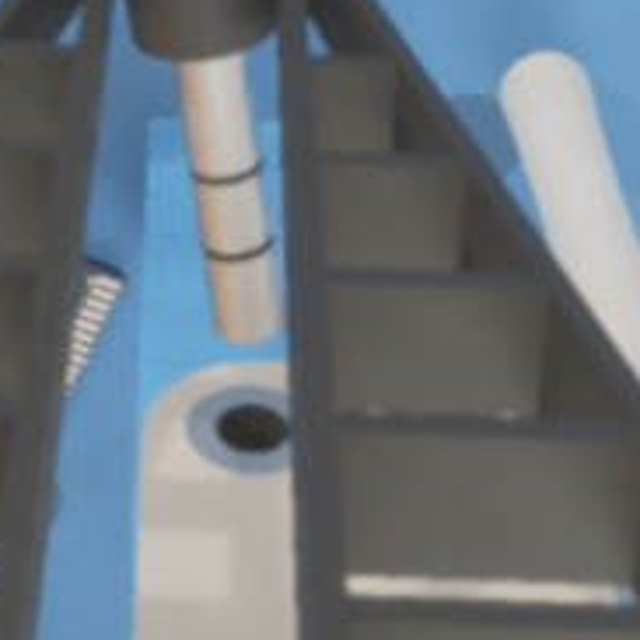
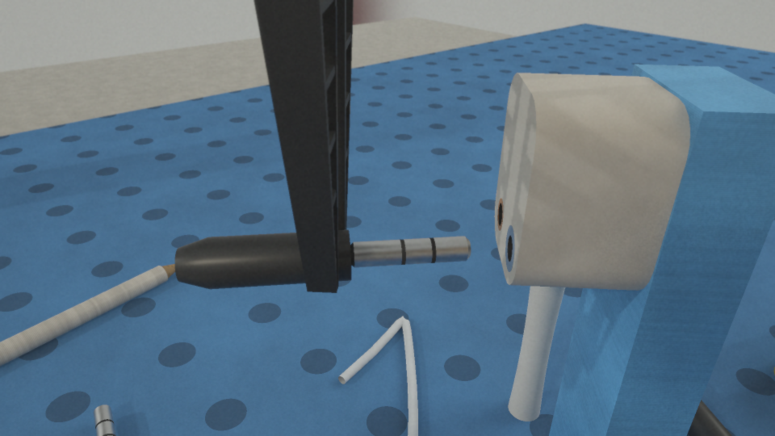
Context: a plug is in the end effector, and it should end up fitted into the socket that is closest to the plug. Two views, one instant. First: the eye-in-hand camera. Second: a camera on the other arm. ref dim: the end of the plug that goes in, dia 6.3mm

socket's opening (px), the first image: (252, 428)
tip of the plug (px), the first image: (250, 329)
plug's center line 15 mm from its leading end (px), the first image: (228, 181)
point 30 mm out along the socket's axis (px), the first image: (269, 134)
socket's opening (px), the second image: (510, 248)
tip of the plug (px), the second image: (468, 248)
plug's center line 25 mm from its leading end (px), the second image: (370, 253)
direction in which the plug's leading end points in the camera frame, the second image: [0.99, -0.05, 0.12]
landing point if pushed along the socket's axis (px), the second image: (510, 249)
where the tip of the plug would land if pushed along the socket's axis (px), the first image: (244, 428)
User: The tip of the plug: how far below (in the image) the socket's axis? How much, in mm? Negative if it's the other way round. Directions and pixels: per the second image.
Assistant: 0
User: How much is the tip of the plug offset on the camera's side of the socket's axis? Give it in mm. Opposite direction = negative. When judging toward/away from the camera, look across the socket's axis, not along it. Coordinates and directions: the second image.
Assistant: 1
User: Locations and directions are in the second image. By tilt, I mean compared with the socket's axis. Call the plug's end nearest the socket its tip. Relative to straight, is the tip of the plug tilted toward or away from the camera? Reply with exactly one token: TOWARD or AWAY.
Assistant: AWAY
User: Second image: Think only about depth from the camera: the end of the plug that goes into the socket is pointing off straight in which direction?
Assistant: Away from the camera
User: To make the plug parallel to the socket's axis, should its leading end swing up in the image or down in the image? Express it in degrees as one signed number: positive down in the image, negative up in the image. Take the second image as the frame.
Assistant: 5.4
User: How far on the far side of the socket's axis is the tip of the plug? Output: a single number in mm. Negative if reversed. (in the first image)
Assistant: 0
